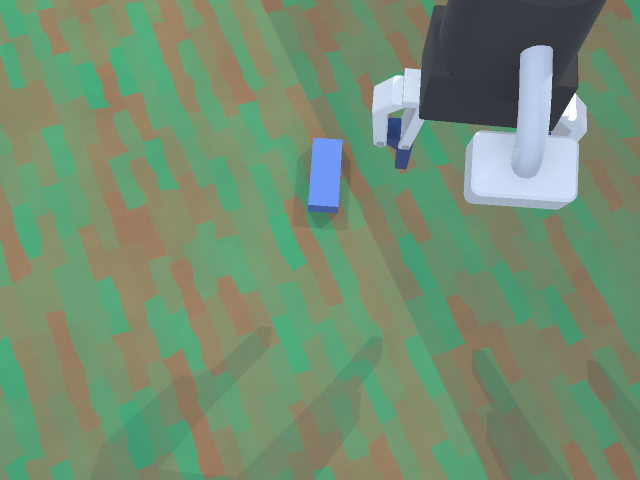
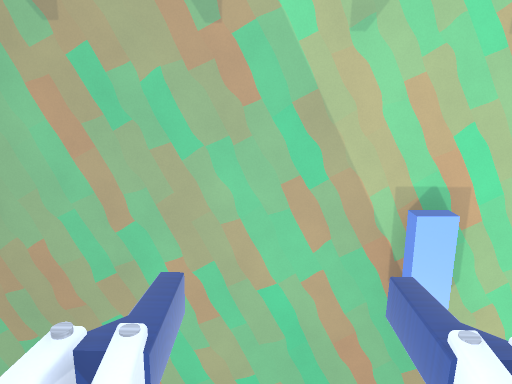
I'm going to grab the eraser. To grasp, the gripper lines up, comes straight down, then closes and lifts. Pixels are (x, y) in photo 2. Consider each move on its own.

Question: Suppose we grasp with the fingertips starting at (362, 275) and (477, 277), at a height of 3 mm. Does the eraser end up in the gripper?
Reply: Yes

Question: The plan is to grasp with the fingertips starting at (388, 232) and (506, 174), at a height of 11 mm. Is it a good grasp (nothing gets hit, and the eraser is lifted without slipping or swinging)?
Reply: No

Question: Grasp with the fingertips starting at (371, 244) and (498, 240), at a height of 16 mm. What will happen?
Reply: The fingers miss it, and close on air.
